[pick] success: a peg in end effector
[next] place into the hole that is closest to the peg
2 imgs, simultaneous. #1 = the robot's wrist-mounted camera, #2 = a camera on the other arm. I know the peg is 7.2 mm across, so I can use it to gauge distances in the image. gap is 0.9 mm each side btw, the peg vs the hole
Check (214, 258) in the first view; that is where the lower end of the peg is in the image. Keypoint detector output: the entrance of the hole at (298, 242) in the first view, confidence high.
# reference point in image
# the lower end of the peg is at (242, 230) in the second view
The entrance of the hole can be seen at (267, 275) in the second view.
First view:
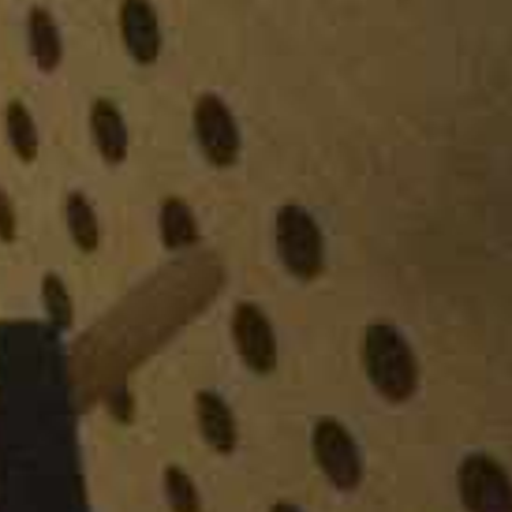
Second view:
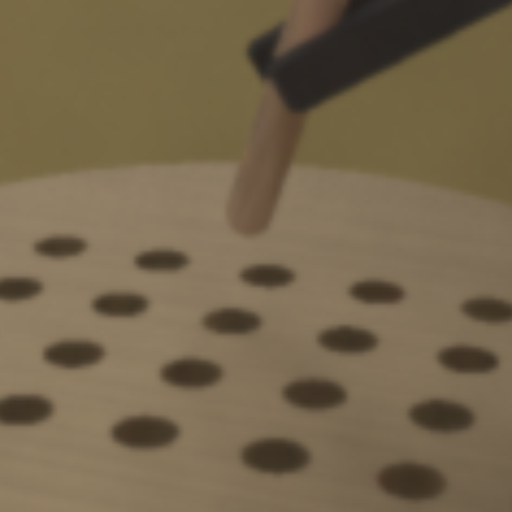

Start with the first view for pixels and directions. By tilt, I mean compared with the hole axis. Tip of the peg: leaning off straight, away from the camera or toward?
Away
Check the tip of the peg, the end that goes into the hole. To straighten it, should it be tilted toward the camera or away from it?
Toward the camera
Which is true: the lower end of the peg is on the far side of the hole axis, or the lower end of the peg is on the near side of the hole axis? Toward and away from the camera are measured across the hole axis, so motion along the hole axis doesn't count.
far side
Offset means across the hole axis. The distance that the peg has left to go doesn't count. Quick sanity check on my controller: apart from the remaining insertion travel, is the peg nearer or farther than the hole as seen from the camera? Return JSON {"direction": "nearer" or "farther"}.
{"direction": "farther"}
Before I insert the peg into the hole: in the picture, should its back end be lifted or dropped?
Lifted
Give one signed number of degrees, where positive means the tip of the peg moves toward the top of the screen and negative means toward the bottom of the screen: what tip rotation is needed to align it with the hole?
-20.3
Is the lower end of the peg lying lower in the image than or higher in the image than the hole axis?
higher
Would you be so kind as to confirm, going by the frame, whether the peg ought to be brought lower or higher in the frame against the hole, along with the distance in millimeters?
Lower, 1 mm
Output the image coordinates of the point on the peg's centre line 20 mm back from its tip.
(92, 365)
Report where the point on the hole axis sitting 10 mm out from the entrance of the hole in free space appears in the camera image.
(223, 266)
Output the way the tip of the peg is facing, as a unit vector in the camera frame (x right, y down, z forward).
[0.71, -0.60, 0.36]
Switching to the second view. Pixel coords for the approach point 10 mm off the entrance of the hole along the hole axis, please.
(268, 216)
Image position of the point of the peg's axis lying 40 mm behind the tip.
(317, 9)
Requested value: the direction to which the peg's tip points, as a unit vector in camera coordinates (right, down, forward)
[-0.16, 0.68, 0.72]
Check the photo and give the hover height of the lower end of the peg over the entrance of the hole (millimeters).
8 mm
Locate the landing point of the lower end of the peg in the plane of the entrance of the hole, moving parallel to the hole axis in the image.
(242, 280)
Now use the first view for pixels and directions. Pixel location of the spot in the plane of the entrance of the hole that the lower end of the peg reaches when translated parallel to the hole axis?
(275, 238)
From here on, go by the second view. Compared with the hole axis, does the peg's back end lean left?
no
